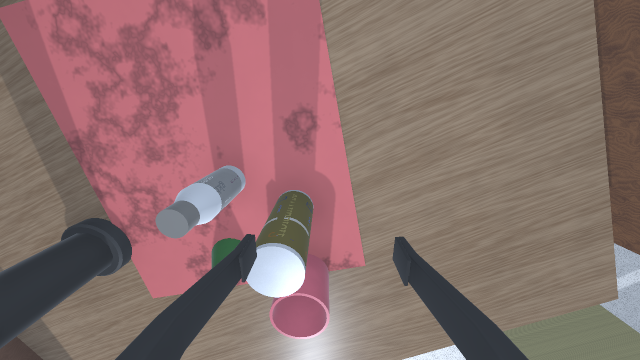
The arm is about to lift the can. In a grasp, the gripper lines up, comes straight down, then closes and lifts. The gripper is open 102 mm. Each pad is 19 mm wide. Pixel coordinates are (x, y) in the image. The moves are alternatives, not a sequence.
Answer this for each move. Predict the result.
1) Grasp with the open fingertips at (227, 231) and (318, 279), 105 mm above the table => It's held firmly, and lifts cleanly.
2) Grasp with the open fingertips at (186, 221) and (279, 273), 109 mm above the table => A finger hits the can on the way in.
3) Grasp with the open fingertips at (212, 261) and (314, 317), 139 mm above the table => The fingers miss it, and close on air.
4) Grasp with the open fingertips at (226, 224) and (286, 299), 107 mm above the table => It slips out as the fingers close.
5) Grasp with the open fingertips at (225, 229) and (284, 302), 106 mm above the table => It slips out as the fingers close.
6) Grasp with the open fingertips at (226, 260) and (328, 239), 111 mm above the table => It's held firmly, and lifts cleanly.
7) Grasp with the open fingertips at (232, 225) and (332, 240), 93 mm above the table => It's held firmly, and lifts cleanly.
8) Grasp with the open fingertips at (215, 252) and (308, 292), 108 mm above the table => It slips out as the fingers close.
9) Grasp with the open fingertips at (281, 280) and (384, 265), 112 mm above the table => A finger hits the can on the way in.
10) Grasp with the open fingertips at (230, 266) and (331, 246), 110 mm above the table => It's held firmly, and lifts cleanly.
